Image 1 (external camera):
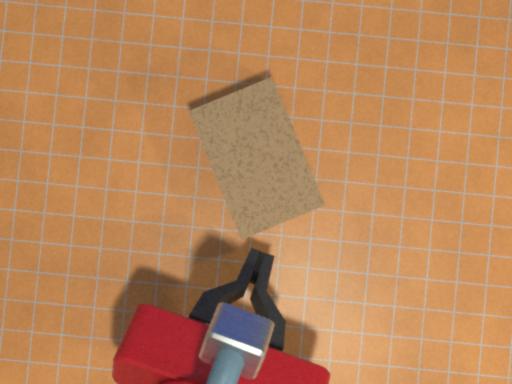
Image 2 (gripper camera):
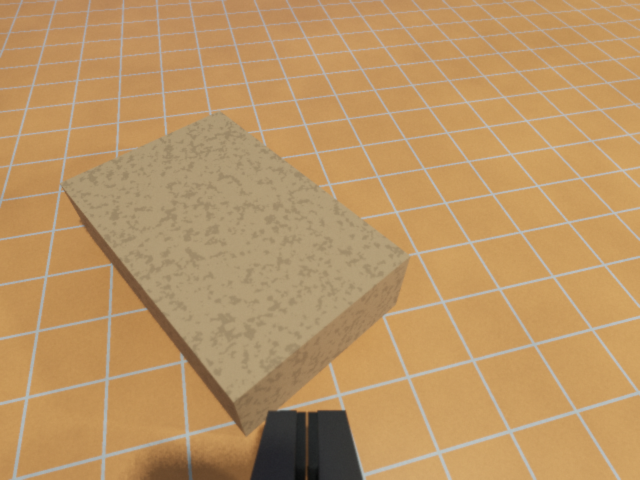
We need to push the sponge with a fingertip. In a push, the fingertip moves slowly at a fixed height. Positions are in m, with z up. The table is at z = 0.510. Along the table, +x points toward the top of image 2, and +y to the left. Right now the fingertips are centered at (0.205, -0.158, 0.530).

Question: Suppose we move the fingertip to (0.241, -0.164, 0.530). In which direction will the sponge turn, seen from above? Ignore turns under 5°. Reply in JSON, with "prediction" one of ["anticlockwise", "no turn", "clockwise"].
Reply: {"prediction": "anticlockwise"}

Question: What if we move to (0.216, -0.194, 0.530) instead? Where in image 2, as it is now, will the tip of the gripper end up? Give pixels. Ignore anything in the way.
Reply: (466, 395)

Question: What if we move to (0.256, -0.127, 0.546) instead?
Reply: (190, 214)

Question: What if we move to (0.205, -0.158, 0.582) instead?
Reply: (307, 324)

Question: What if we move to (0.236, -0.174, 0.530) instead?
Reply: (370, 316)

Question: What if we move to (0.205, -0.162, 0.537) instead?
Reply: (328, 436)

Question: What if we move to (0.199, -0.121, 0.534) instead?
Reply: (113, 470)
